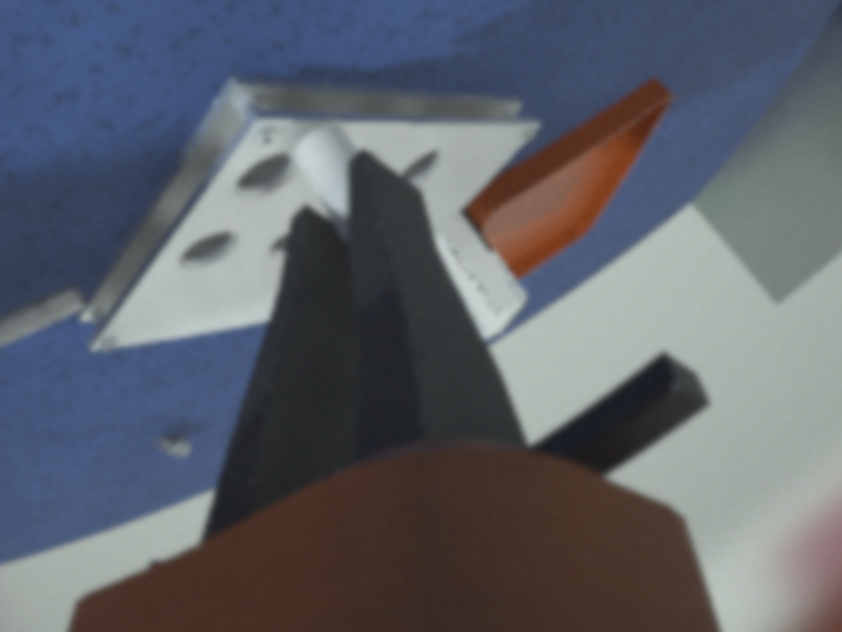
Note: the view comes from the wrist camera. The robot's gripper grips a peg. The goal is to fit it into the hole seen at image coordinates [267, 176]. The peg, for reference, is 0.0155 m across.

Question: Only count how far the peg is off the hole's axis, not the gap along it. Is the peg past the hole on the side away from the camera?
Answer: No

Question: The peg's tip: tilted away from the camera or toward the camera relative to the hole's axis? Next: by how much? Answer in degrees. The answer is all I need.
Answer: away, 4 deg

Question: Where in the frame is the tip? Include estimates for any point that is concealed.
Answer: (320, 145)

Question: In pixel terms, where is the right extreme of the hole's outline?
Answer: (293, 161)

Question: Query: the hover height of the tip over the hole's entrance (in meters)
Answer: 0.0033 m

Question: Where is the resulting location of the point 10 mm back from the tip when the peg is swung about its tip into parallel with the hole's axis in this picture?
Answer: (338, 173)

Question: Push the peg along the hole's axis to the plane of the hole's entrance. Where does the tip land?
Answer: (314, 136)
